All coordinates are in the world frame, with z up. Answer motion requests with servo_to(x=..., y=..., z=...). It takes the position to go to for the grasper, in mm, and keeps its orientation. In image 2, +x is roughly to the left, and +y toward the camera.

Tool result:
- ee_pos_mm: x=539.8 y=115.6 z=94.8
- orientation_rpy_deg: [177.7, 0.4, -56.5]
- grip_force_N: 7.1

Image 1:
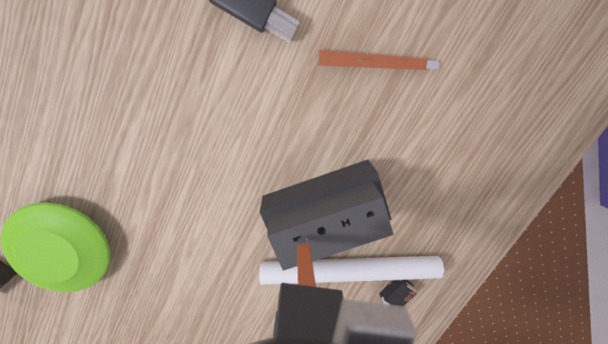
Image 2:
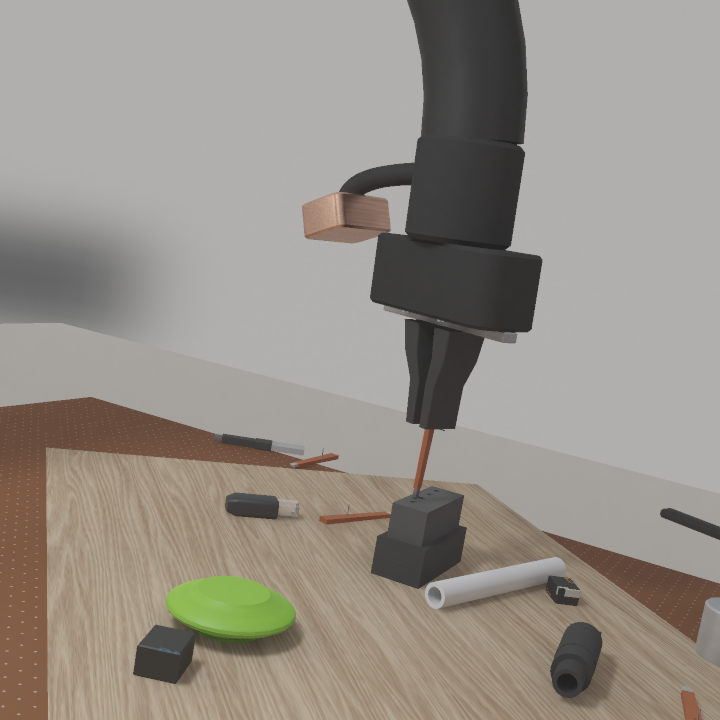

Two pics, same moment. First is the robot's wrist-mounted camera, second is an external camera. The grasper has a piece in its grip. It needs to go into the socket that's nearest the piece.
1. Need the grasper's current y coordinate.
115.6 mm
